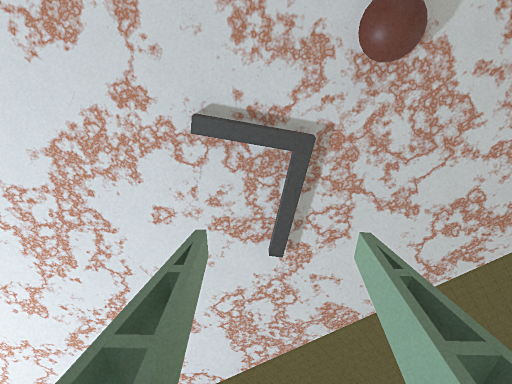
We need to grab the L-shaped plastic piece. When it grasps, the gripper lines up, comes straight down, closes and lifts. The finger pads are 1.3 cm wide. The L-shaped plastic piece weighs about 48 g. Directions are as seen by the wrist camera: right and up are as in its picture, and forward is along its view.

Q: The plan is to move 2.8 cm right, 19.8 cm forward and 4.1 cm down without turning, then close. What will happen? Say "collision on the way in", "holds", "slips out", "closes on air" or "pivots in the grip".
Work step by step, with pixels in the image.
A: Open fingertips: [262, 245] and [316, 246]
Their height above the table: 0.8 cm
Way in: clear.
The fingers overlap it by 0.5 cm from their tips.
Width at the pads: 1.7 cm
Once gripped, the pads press on it head-on.
Weight: about 48 g
Center of mass: [272, 174], 9.0 cm horizontally from the middle of where it's gripped
The pads can hold that.
Answer: holds
